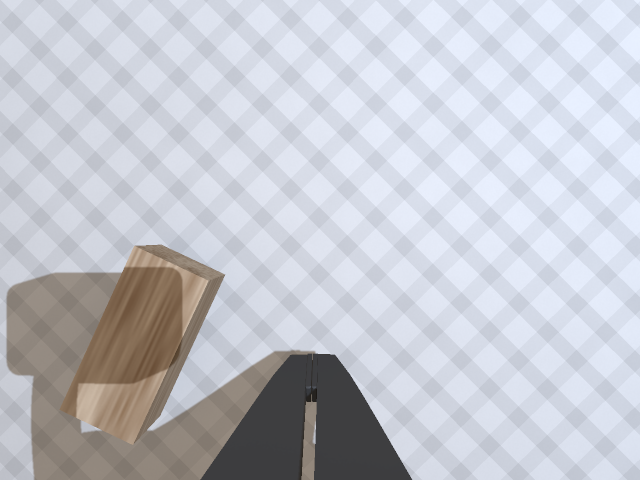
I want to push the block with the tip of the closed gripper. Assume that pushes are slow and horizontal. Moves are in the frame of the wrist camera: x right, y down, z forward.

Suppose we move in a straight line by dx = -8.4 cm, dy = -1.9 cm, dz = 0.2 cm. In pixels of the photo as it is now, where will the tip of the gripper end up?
[105, 310]

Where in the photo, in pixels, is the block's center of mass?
[148, 337]

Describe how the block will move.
It slides, and turns counterclockwise by about 45° (seen from above).
